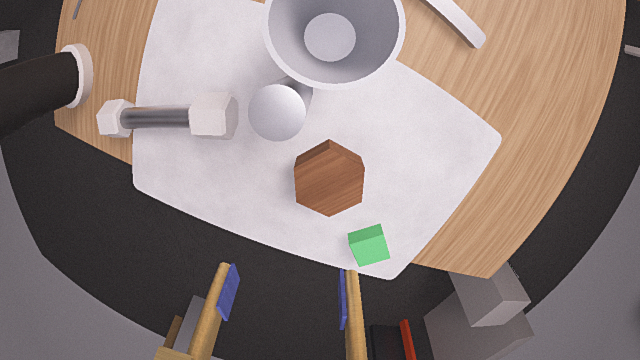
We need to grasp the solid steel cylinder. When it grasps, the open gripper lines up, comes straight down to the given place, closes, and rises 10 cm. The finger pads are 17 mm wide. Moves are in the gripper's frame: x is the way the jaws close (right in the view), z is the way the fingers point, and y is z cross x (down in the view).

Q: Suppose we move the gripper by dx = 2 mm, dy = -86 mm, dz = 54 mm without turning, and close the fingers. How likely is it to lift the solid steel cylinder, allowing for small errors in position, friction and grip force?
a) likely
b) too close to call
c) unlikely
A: a

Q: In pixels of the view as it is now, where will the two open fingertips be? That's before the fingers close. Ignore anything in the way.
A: [243, 115] and [344, 114]

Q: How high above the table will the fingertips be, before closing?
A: 76 mm

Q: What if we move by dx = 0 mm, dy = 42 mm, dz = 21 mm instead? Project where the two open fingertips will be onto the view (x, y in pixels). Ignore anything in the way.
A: [255, 283] and [334, 287]

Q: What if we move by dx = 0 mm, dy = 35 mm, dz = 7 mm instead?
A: [250, 292] and [335, 297]

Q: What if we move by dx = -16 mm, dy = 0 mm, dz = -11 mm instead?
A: [209, 281] and [311, 290]

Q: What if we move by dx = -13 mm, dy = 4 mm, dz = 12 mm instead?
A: [226, 260] and [317, 266]
